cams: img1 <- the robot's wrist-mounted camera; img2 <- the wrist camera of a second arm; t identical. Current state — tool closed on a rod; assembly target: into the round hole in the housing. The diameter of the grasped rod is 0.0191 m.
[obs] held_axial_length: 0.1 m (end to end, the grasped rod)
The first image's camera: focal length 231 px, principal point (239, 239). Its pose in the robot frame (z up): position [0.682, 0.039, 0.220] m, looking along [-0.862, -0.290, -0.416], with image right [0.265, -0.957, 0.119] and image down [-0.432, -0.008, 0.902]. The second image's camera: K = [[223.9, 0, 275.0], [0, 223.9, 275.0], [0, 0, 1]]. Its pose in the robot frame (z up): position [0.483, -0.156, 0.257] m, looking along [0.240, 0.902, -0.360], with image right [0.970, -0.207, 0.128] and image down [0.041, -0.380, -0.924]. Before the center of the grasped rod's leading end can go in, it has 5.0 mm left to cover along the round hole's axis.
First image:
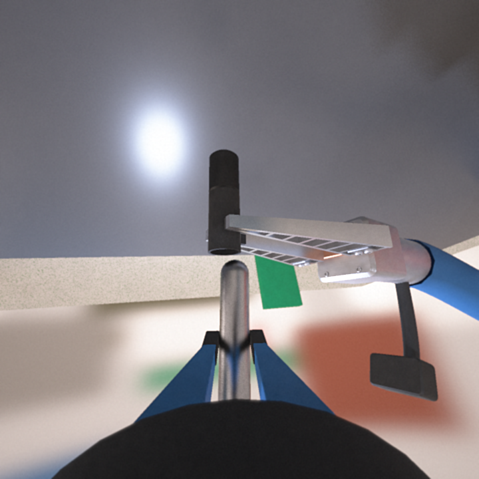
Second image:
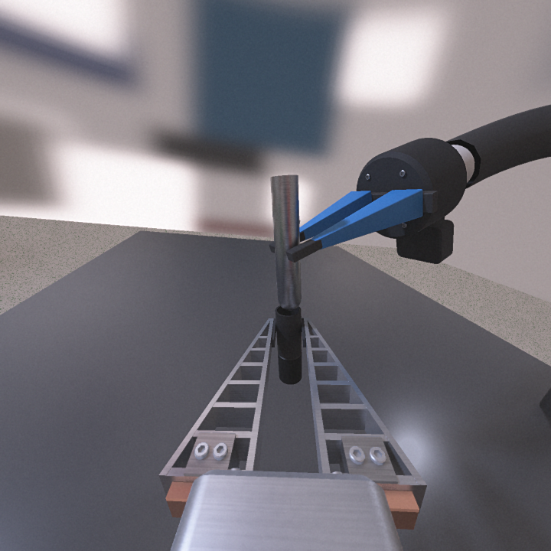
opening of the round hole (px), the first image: (224, 252)
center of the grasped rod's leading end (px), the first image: (234, 260)
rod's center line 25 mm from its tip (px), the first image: (234, 298)
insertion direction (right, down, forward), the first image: [-0.02, -0.96, 0.28]
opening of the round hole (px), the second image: (288, 309)
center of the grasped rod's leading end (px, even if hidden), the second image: (290, 308)
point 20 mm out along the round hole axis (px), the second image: (287, 288)
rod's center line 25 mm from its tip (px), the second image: (288, 280)
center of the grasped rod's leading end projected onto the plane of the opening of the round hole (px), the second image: (290, 314)
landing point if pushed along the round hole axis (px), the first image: (234, 252)
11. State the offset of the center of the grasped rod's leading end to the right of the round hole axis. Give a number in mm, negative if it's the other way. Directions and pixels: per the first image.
7
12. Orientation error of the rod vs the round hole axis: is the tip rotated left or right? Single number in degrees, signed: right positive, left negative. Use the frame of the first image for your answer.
1
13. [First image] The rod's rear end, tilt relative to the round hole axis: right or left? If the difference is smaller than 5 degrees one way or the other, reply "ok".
ok
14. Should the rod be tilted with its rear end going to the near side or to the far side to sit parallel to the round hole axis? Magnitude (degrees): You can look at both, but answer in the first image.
0 degrees
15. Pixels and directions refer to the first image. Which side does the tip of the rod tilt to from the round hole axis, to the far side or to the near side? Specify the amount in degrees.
0 degrees
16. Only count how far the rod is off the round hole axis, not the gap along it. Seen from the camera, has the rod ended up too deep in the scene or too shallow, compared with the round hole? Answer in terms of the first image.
Too deep
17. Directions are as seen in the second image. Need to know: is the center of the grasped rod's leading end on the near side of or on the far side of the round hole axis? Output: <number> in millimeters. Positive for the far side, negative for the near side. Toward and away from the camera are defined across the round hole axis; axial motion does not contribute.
-7
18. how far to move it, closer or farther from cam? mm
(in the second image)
farther, 7 mm
